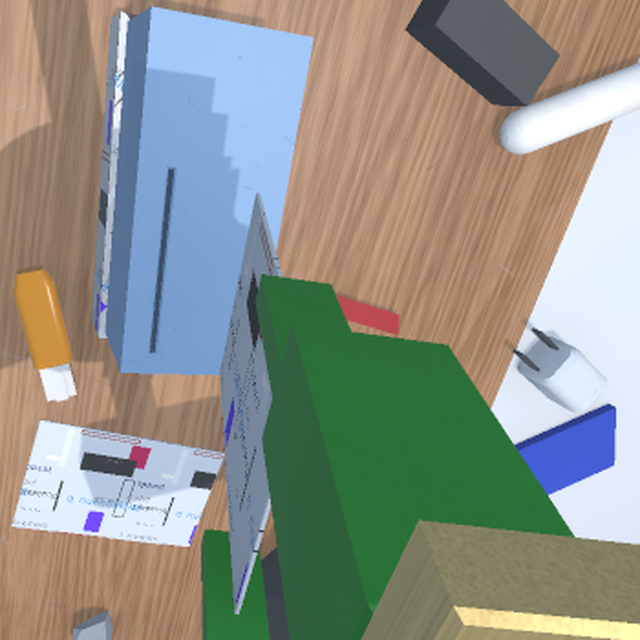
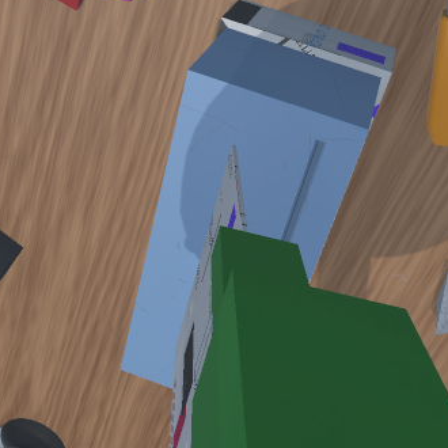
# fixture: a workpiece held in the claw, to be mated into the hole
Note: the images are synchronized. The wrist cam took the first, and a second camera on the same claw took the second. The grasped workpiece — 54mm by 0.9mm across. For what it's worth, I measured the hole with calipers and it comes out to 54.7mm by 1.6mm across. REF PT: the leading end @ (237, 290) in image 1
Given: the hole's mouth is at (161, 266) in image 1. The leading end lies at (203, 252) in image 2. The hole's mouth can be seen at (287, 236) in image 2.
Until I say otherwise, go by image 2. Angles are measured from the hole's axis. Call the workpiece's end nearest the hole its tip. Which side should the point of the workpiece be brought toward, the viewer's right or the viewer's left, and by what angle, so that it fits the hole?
The viewer's right, 12°
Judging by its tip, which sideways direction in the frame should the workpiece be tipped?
Right
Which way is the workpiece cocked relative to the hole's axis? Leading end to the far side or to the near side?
Far side
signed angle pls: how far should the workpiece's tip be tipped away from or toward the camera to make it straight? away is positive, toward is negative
-12°
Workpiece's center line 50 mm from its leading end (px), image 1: (251, 391)
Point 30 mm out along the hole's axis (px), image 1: (185, 294)
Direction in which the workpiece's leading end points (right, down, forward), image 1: [-0.01, -0.57, 0.82]
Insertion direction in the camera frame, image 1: [-0.26, -0.42, 0.87]
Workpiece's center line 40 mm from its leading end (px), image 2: (203, 336)
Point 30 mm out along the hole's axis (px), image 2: (264, 300)
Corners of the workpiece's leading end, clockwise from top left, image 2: (230, 150), (234, 151), (180, 342), (176, 341)
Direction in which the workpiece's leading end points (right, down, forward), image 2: [0.00, -0.44, 0.90]
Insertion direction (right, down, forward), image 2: [0.26, -0.53, 0.81]
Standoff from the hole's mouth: 20.4 mm
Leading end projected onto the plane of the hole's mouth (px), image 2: (224, 213)
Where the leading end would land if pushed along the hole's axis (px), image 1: (217, 272)
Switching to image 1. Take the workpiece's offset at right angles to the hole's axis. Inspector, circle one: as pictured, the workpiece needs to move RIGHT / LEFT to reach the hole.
Left
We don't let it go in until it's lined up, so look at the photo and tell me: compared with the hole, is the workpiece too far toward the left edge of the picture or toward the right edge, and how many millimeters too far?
Toward the right edge, 17.2 mm
